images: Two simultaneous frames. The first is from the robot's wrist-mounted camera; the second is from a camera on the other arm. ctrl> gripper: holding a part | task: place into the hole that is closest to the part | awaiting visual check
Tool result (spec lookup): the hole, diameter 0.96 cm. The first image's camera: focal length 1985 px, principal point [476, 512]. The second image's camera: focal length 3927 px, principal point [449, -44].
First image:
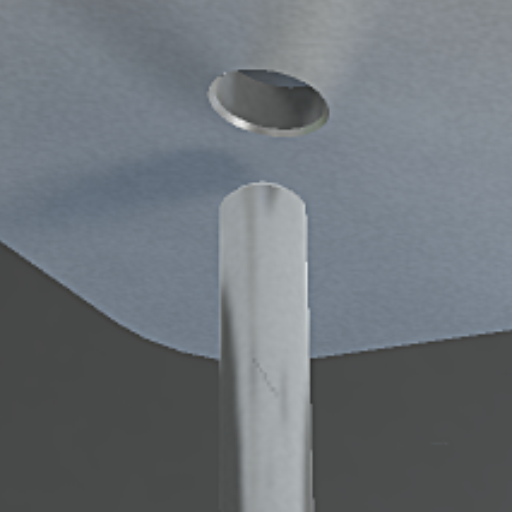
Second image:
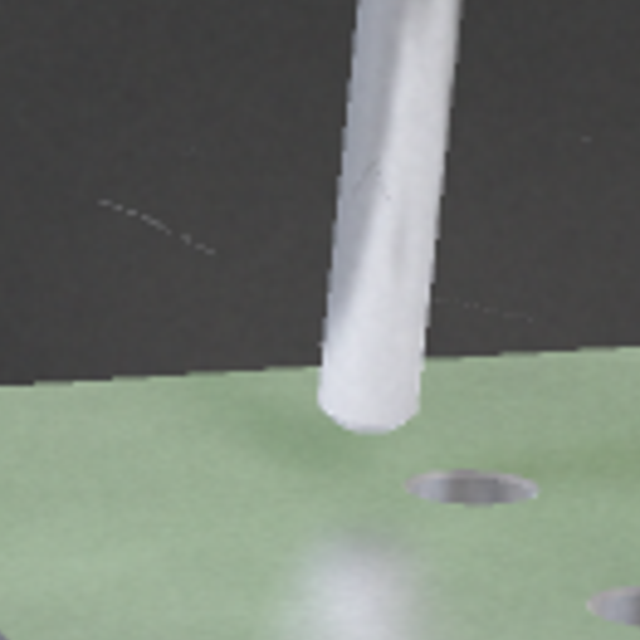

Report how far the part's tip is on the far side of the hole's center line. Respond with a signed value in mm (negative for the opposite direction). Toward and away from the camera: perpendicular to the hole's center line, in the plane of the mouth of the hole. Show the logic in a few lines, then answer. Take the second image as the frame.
The second image: leading end at [365, 418], hole at [471, 487]
The first image: leading end at [262, 199], hole at [268, 104]
Let g be the gap along the axis, d the offset away from the second image's camera, and s the offset to the right in the second image
s ≈ -8.2 mm
In the second image it looks 4.9 mm out along the axis: 0.97 g + 0.25 d = 4.9
In the first image it looks 0.9 mm across the axis (right is positive): -0.95 d - 0.3 s = 0.9
Solving: g = 4.6 mm, d = 1.6 mm
Final answer: 1.6
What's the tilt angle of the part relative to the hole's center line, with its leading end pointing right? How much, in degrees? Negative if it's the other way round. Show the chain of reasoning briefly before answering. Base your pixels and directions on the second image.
Leading end at [365, 418]
30 mm back along its center line: [405, 47]
If it were straight, that would be at [376, 28]
The difference has a component of 30.6 px right
At about 13.41 px/mm, that's 30.6 / 13.41 = 2.3 mm
Its back end leans asin(2.3 / 30) = 4° that way, so its leading end points left
Final answer: -4
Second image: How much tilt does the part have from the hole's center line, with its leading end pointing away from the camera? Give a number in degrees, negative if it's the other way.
11
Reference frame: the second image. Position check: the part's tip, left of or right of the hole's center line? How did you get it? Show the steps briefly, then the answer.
Leading end at [365, 418], hole at [471, 487]
Gap along the axis ≈ 4.7 mm
Pushed straight in, it lands at [364, 478]
Its miss has a component of 107.4 px left
Scale that way ≈ 13.14 px/mm
Offset = 107.4 / 13.14 = 8.2 mm
Final answer: Left
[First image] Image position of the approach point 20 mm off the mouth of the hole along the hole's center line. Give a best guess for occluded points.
[232, 310]
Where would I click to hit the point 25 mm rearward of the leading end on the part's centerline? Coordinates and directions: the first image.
[266, 444]
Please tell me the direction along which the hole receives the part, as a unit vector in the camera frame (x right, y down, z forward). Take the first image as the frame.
[0.12, -0.93, 0.35]
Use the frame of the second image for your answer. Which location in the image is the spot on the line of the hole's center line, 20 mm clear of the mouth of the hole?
[479, 227]
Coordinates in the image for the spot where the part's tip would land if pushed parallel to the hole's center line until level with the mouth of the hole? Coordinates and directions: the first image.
[270, 153]
